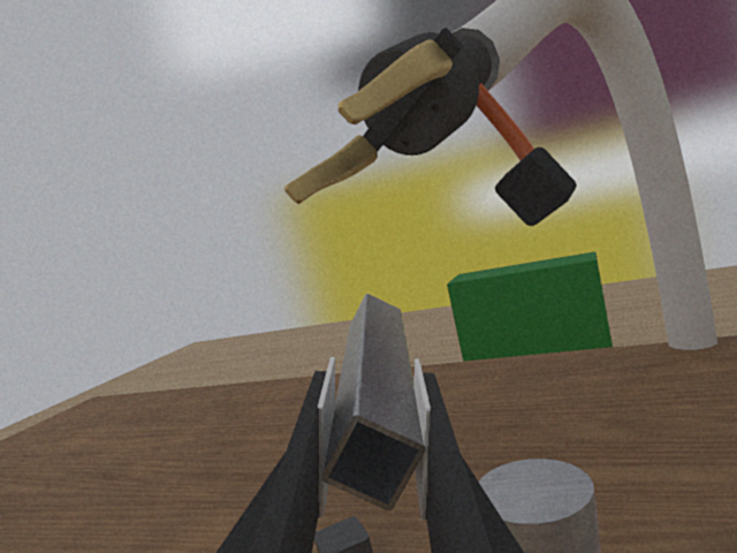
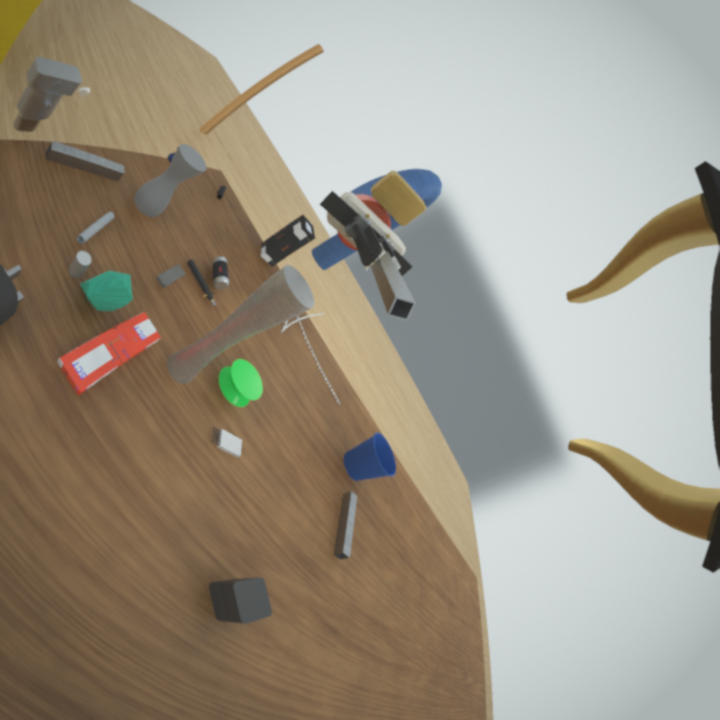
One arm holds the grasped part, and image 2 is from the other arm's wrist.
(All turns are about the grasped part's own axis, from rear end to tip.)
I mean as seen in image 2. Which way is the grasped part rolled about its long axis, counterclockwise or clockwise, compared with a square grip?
Counterclockwise

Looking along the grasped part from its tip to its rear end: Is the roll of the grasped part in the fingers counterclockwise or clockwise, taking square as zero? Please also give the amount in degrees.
25.5° counterclockwise

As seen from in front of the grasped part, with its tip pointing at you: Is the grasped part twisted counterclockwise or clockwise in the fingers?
Counterclockwise

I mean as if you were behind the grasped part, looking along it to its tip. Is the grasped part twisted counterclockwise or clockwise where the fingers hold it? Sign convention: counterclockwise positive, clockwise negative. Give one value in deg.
-25.5
